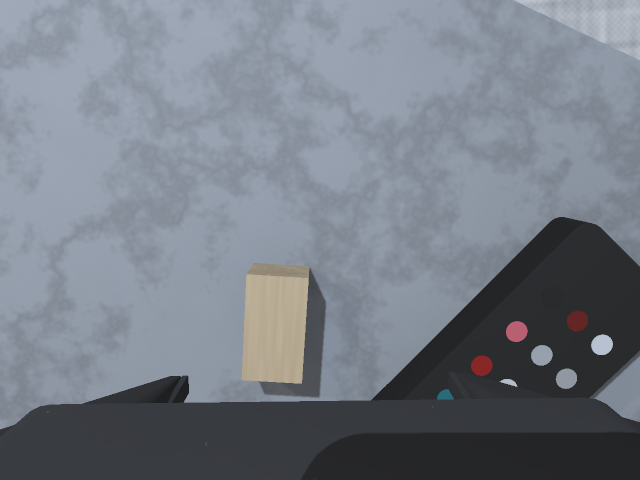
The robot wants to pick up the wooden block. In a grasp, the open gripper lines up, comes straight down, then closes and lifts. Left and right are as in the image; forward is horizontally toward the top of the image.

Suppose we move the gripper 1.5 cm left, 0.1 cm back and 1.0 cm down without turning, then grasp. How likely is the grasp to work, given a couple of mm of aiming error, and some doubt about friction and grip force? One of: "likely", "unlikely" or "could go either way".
unlikely

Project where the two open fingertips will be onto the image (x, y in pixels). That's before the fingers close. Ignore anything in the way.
[149, 372] and [393, 369]
